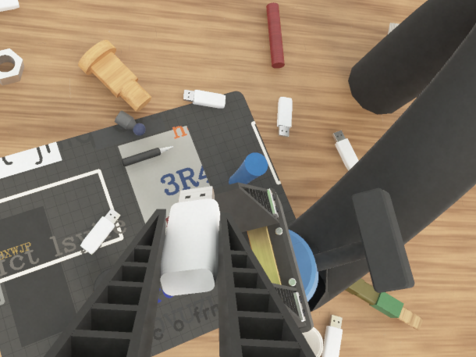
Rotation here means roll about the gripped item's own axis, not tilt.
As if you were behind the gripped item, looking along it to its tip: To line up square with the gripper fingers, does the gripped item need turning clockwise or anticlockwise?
Clockwise
